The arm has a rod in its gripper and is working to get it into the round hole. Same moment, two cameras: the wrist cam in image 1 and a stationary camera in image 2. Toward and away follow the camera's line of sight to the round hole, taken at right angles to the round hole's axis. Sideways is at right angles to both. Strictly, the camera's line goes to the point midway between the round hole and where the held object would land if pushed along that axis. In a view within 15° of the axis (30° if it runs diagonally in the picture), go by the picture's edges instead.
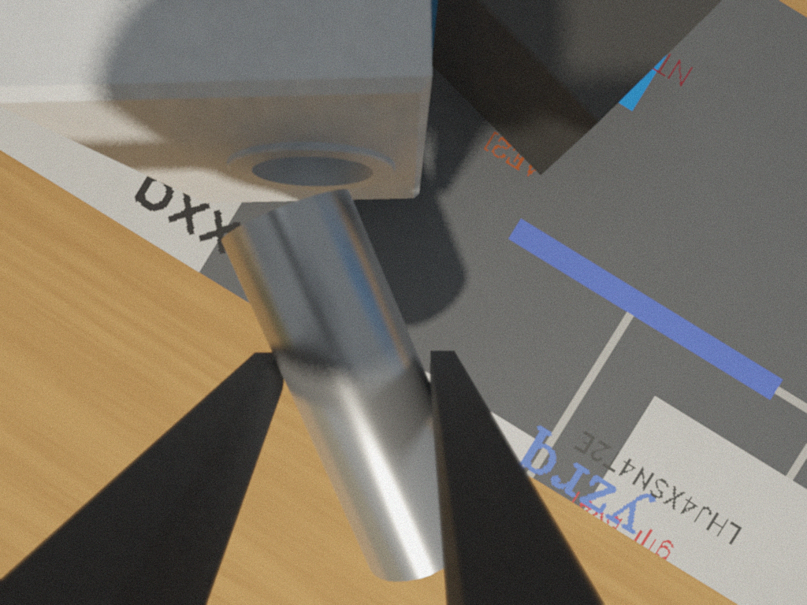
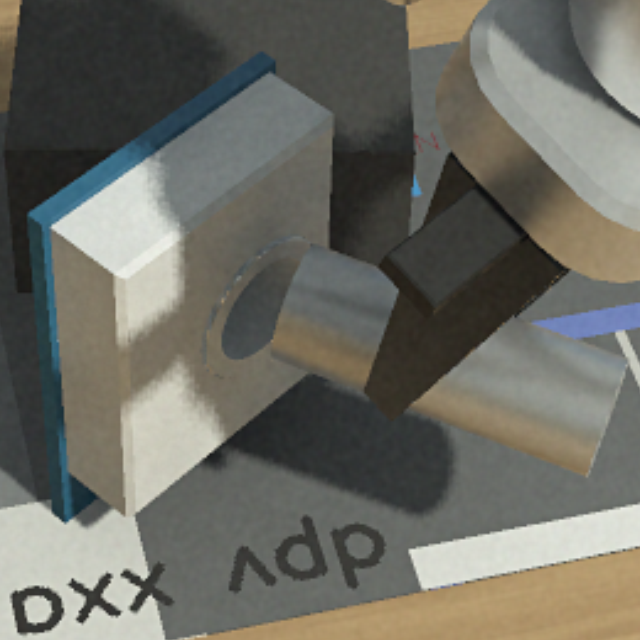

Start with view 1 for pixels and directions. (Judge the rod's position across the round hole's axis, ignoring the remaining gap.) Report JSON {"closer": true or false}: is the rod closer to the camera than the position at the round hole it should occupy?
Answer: {"closer": true}

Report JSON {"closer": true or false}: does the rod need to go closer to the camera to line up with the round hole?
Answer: {"closer": false}

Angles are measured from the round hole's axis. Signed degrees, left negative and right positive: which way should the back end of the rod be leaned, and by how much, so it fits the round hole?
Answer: -22°

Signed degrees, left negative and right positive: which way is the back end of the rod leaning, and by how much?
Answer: +22°

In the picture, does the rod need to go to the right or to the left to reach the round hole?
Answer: It needs to go to the right.

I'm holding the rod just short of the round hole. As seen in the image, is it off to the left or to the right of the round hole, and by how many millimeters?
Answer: To the left, 6 mm
